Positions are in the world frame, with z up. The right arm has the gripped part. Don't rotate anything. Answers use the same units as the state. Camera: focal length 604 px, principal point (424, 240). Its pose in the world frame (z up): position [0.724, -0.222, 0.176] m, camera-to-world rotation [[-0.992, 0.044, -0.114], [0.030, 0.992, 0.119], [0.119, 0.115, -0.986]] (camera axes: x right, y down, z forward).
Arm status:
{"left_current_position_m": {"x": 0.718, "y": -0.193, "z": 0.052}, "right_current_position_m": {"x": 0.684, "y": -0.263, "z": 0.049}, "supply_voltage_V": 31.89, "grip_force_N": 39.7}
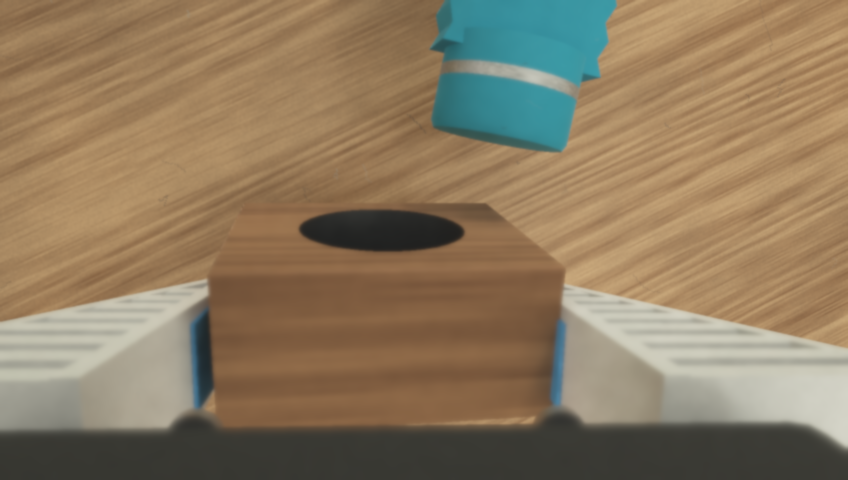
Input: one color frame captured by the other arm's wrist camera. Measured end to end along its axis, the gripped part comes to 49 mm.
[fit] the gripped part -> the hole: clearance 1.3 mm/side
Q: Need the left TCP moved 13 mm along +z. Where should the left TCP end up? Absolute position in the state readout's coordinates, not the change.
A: {"x": 0.718, "y": -0.193, "z": 0.065}
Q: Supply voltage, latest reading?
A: 31.89 V
